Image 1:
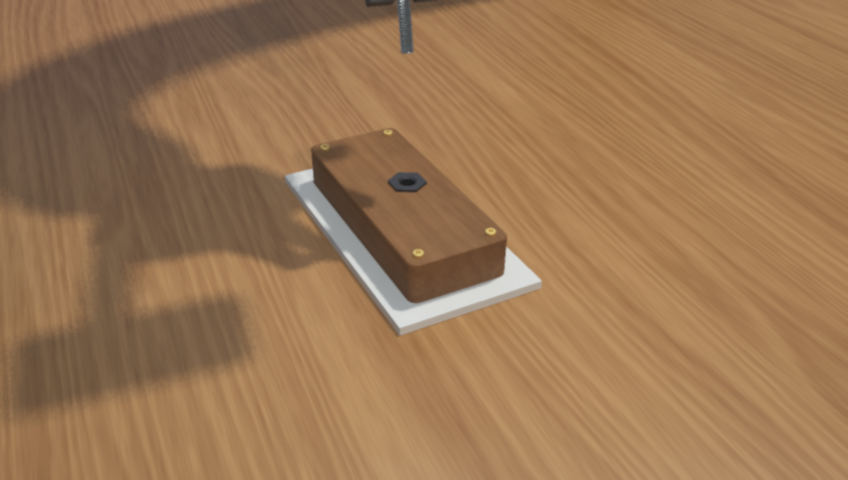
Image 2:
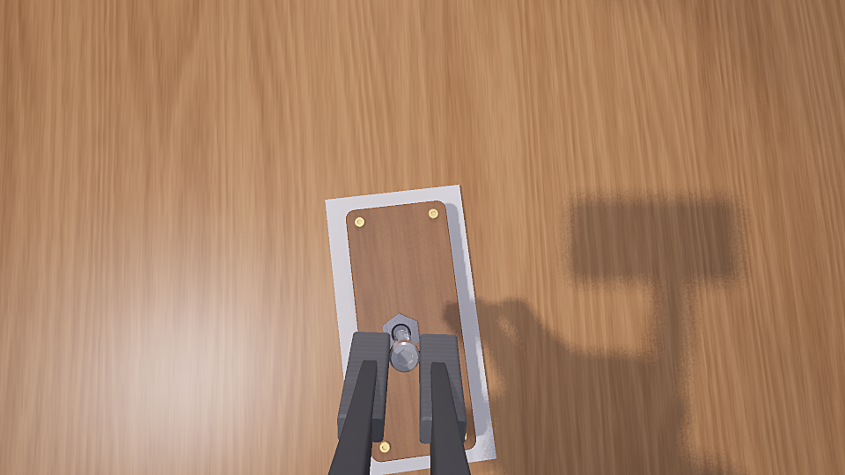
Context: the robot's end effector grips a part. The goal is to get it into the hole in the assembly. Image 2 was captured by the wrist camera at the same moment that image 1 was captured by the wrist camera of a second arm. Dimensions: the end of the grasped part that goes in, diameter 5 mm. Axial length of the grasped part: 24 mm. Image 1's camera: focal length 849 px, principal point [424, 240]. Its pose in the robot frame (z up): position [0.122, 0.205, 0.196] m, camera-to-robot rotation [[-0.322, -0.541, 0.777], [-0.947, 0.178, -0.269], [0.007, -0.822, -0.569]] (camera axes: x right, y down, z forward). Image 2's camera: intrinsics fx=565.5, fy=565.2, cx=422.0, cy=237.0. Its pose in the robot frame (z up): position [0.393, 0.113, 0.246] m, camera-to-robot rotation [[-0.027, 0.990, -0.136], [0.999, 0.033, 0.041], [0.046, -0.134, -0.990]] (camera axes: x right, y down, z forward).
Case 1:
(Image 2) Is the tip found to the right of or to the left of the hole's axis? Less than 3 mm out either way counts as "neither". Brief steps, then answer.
Tip at [402, 337], hole at [401, 333]
Gap along the axis ≈ 54.5 mm
Pushed straight in, it lands at [400, 331]
Its miss has a component of 0.1 px to the left
Scale that way ≈ 2.56 px/mm
Offset = 0.1 / 2.56 = 0.0 mm
Final answer: neither

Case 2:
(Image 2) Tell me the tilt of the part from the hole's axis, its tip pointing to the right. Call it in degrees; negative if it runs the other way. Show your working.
Tip at [402, 337]
20 mm back along its center line: [404, 353]
If it were straight, that would be at [403, 340]
The difference has a component of 1.0 px to the right
At about 3.84 px/mm, that's 1.0 / 3.84 = 0.3 mm
Its rear end leans asin(0.3 / 20) = 1° that way, so its tip points to the left
Final answer: -1

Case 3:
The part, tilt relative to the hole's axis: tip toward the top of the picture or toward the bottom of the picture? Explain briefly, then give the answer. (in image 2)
Tip at [402, 337]
20 mm back along its center line: [404, 353]
If it were straight, that would be at [403, 340]
The difference has a component of 13.1 px toward the bottom of the picture
At about 3.9 px/mm, that's 13.1 / 3.9 = 3.4 mm
Its rear end leans asin(3.4 / 20) = 10° that way, so its tip points toward the top of the picture
Final answer: up
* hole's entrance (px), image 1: [407, 180]
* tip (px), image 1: [407, 52]
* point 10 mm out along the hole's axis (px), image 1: [407, 159]
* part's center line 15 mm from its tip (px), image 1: [404, 10]
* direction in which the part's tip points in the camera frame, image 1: [0.06, 0.90, 0.44]
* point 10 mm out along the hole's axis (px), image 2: [401, 334]
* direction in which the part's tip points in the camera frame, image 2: [-0.06, -0.03, 1.00]
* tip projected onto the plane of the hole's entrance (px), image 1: [407, 181]
